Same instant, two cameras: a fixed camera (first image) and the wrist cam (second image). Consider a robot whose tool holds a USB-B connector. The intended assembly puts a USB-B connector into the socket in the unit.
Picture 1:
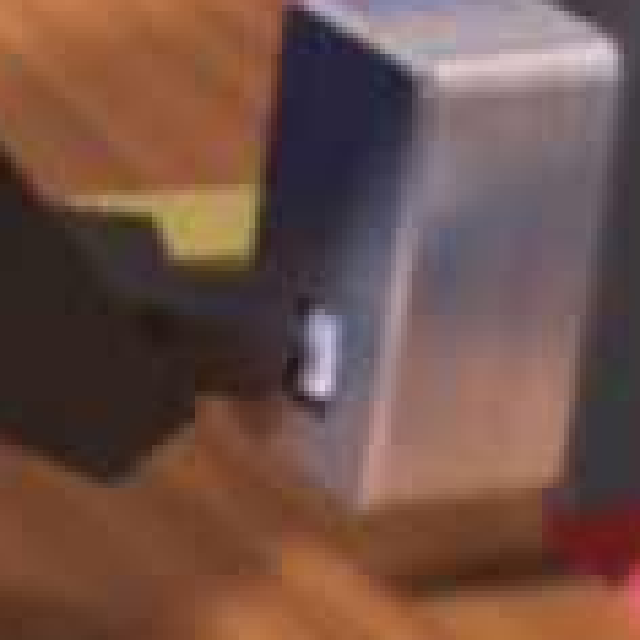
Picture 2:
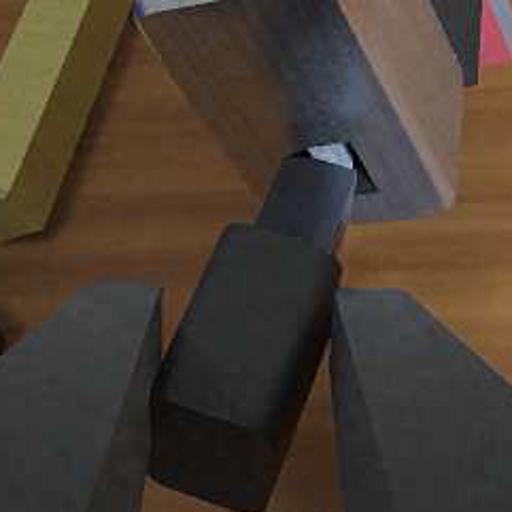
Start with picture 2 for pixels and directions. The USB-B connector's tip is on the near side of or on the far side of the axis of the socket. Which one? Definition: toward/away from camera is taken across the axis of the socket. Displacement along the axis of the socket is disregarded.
near side

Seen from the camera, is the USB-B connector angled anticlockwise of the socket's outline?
No

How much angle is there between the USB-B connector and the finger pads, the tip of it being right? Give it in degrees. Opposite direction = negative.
18

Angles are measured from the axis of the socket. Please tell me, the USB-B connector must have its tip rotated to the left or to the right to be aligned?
To the left.

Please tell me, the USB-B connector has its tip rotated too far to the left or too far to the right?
Too far to the right.

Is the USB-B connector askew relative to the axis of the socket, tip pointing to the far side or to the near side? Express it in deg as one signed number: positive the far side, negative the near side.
4
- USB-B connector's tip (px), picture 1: (276, 333)
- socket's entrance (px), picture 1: (304, 352)
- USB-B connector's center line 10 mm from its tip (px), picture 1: (158, 321)
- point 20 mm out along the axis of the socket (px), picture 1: (79, 378)
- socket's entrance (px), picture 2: (328, 172)
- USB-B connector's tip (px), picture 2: (318, 184)
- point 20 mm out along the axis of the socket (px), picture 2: (303, 349)
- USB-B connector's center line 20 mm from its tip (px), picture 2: (251, 348)
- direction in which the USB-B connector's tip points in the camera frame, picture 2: [0.33, -0.66, 0.67]
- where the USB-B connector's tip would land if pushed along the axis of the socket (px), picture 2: (322, 161)
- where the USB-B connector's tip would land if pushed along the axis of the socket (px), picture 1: (308, 330)

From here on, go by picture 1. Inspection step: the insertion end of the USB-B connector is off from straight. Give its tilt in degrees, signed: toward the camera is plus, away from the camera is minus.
4°

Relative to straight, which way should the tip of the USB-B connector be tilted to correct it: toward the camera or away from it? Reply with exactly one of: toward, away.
away

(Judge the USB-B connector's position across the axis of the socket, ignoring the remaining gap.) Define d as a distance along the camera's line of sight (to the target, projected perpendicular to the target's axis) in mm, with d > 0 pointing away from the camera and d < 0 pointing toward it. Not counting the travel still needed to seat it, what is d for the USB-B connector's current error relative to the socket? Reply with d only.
-0.8
